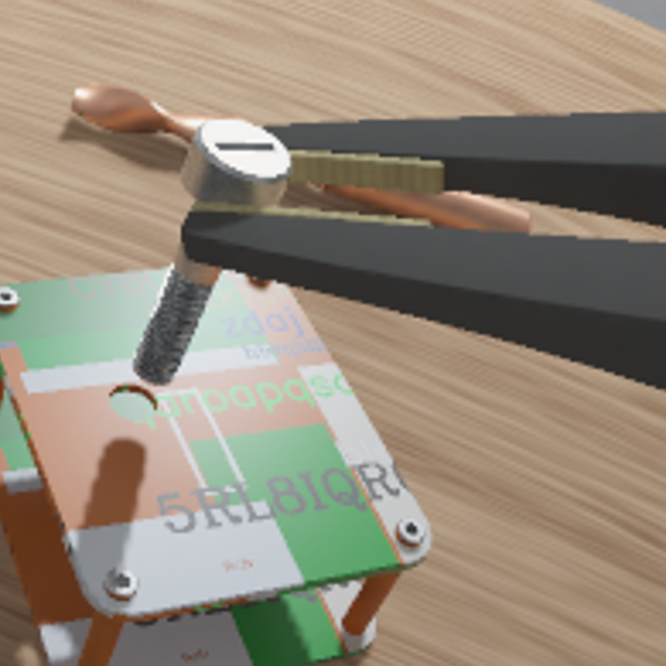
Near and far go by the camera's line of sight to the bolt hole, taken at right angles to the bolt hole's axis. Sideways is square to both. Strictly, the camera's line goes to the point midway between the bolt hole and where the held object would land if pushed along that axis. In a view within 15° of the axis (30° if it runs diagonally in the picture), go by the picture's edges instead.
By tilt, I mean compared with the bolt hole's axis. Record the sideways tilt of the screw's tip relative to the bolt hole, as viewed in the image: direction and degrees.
Left, 6°
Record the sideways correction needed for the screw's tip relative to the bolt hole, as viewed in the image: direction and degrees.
Right, 6°
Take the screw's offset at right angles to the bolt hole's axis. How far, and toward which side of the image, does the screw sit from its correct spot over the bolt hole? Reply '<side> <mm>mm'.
right 1.8mm
